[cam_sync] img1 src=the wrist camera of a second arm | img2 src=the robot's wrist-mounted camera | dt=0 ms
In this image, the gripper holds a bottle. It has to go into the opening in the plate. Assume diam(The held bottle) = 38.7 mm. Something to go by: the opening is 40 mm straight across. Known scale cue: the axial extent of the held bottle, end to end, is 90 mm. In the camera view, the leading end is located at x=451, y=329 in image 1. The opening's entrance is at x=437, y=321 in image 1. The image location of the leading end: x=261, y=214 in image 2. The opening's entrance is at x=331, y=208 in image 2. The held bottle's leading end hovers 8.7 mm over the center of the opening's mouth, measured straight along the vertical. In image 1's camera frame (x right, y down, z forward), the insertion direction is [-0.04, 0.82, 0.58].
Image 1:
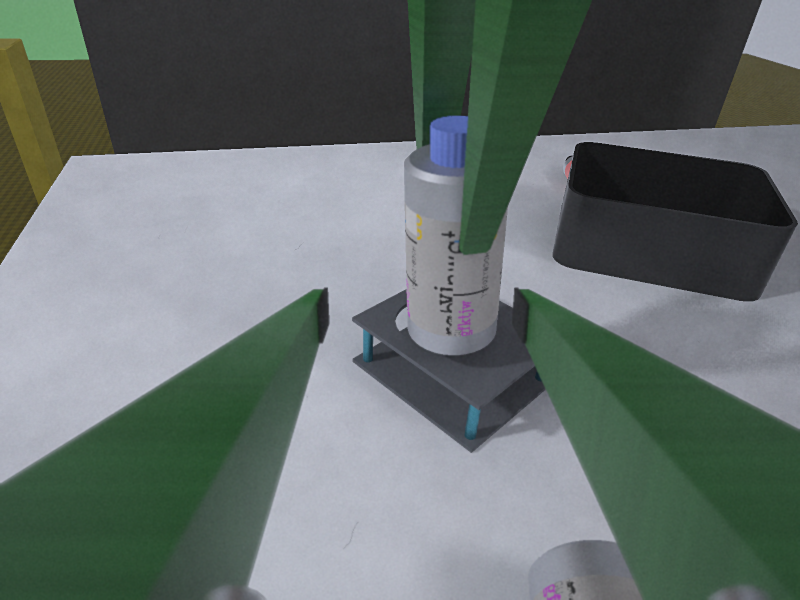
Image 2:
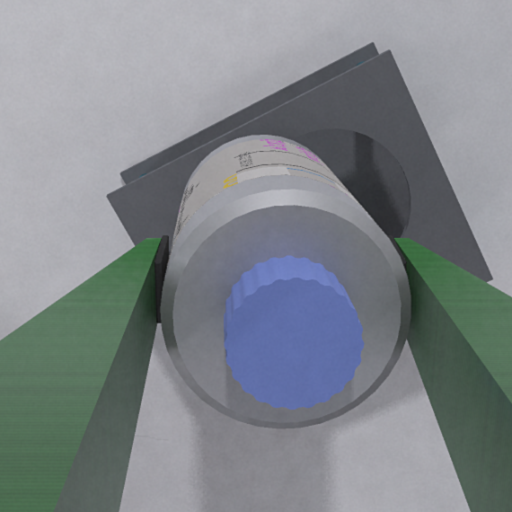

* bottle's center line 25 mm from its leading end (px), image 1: x=453, y=282
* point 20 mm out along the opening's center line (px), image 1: x=441, y=286
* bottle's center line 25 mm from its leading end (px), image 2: x=267, y=238
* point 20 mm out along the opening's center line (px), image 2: x=340, y=230
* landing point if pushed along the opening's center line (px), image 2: x=260, y=205
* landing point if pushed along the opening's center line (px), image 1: x=449, y=344
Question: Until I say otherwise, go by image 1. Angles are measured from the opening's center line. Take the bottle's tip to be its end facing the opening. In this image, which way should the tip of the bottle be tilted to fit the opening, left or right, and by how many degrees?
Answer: Left, 4 degrees
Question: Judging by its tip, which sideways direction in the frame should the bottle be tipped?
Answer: Left
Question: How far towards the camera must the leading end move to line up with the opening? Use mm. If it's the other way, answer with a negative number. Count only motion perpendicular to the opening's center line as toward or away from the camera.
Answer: -16.4
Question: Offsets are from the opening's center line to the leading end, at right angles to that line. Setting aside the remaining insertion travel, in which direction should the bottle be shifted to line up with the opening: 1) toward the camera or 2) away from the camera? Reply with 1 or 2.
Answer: 2
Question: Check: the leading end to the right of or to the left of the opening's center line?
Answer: right
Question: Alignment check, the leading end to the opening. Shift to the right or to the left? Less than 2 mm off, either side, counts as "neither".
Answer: left
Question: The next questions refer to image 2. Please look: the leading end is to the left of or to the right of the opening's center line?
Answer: left
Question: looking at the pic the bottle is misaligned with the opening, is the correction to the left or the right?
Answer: to the right
